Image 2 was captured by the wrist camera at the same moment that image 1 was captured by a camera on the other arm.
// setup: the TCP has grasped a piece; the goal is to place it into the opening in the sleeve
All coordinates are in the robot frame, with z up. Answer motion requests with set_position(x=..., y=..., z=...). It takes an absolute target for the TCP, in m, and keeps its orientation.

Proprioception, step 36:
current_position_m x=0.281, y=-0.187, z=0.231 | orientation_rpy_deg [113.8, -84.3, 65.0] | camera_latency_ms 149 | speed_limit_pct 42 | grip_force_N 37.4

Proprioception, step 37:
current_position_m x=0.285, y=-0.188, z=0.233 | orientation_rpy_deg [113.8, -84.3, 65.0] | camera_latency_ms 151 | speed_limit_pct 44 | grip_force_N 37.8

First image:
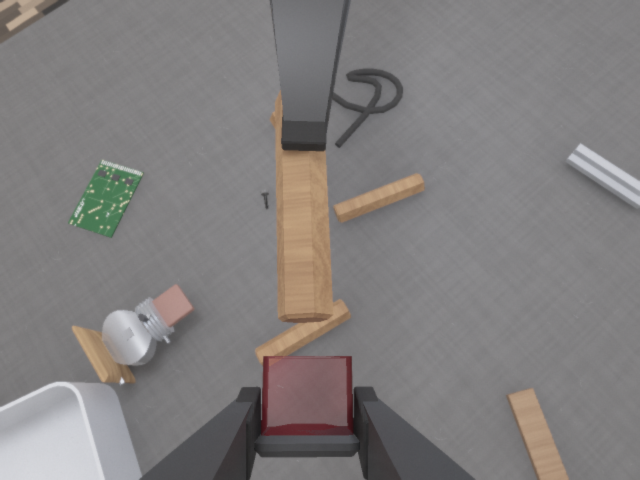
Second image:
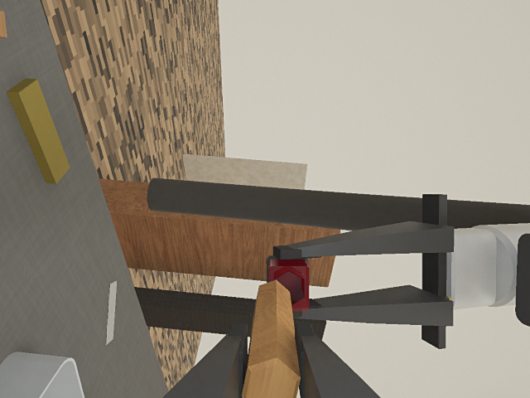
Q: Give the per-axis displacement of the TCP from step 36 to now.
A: x=0.004, y=-0.001, z=0.002

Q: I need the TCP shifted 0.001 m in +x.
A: set_position(x=0.286, y=-0.188, z=0.233)

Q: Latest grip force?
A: 37.8 N
